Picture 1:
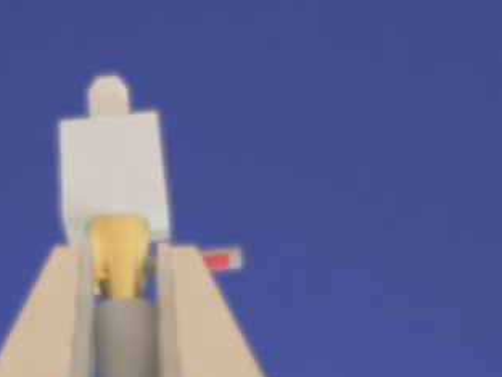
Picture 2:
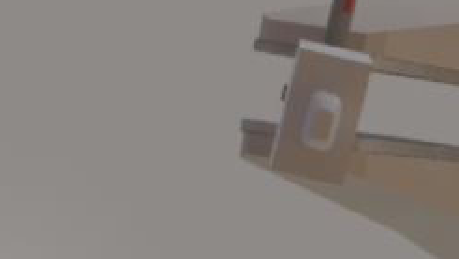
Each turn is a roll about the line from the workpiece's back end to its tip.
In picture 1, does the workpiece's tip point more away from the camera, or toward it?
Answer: away
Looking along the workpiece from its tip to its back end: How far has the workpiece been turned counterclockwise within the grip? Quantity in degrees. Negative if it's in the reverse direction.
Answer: -5
